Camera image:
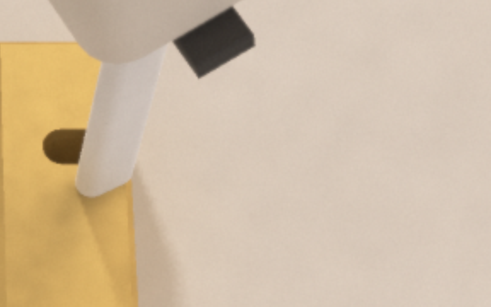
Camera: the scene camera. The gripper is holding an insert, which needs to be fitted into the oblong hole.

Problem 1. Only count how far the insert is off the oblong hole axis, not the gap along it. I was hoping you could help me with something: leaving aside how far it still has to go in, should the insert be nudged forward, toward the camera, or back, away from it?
back

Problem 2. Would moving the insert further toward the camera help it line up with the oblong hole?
No

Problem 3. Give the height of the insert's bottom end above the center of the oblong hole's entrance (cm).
0.0 cm

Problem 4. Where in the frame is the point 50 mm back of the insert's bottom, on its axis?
[127, 82]

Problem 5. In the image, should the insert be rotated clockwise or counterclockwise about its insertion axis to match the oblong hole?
clockwise

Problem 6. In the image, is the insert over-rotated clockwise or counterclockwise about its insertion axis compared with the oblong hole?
counterclockwise

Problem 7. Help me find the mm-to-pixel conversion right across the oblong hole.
3.7

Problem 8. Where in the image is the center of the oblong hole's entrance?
[77, 146]

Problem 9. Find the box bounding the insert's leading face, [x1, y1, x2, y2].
[74, 157, 132, 196]

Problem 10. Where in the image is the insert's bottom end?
[103, 177]

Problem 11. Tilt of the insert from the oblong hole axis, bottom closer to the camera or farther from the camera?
Closer

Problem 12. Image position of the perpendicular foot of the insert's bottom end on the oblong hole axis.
[77, 146]

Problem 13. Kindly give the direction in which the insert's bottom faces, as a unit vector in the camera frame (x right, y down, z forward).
[0.03, 0.43, 0.90]

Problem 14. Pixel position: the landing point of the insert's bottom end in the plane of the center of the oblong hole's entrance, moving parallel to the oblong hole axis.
[103, 177]
